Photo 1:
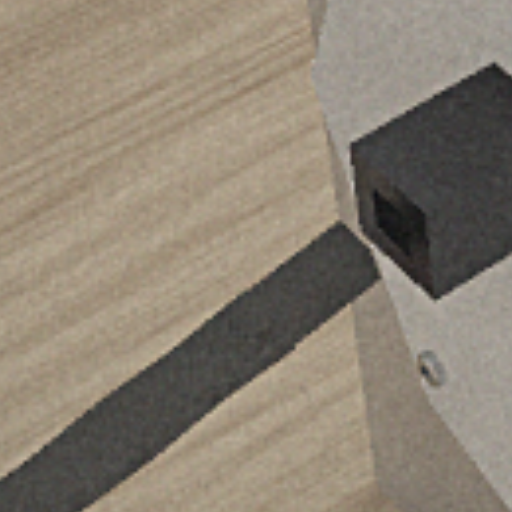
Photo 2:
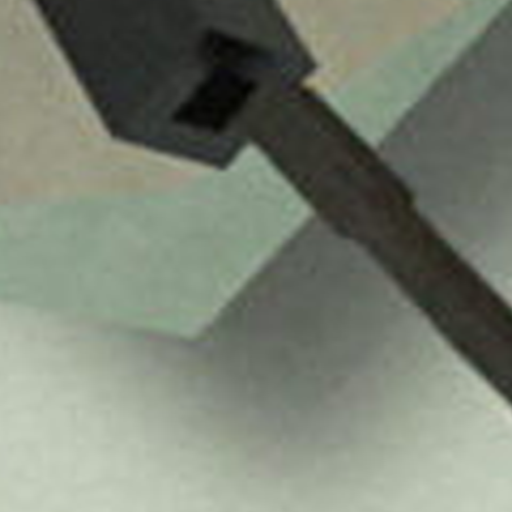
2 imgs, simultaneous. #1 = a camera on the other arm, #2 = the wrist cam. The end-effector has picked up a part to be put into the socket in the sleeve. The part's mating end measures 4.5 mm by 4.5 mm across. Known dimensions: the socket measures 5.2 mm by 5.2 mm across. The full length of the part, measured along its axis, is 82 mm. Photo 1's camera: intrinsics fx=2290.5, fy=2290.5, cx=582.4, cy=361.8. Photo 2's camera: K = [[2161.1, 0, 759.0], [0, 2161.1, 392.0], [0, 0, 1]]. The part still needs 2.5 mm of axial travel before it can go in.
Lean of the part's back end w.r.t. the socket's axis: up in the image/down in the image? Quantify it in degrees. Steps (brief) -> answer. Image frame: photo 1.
Tip at [361, 248]
30 mm back along its center line: [87, 460]
If it were straight, that would be at [69, 422]
The difference has a component of 42.2 px down in the image
At about 11.98 px/mm, that's 42.2 / 11.98 = 3.5 mm
Its back end leans asin(3.5 / 30) = 7° that way, so its tip points up in the image
Answer: 7° down
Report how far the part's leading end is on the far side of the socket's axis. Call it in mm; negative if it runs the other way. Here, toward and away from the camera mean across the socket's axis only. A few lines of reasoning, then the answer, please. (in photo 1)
Photo 1: tip at [361, 248], socket at [392, 223]
Photo 2: tip at [273, 104], socket at [217, 102]
Let g be the gap along the axis, d the offset away from photo 1's camera, and s the offset downward in photo 1
s ≈ 0.5 mm
In photo 1 it looks 3.5 mm out along the axis: 0.93 g + 0.37 d = 3.5
In photo 2 it looks 3.2 mm across the axis (right is positive): 0.98 d + 0.17 s = 3.2
Solving: g = 2.5 mm, d = 3.2 mm
Answer: 3.2
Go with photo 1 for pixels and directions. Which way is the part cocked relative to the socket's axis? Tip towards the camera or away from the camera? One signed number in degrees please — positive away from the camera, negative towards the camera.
-8
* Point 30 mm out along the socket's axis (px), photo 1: [98, 397]
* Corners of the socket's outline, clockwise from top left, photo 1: [371, 186], [407, 219], [412, 260], [376, 227]
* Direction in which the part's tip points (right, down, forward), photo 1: [0.75, -0.61, 0.26]
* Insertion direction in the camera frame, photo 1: [0.77, -0.50, 0.40]
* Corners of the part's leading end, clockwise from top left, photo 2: [268, 70], [312, 86], [278, 137], [233, 123]
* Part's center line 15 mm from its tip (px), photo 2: [392, 230]
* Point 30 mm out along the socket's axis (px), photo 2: [413, 425]
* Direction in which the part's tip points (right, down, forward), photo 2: [-0.64, -0.63, 0.45]
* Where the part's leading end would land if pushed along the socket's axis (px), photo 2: [257, 79]
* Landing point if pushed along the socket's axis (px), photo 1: [383, 235]
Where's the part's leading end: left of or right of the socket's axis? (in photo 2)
Right
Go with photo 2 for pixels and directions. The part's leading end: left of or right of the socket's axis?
Right
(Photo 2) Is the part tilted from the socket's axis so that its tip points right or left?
Left
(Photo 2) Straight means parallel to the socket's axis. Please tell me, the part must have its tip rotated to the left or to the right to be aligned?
To the right.
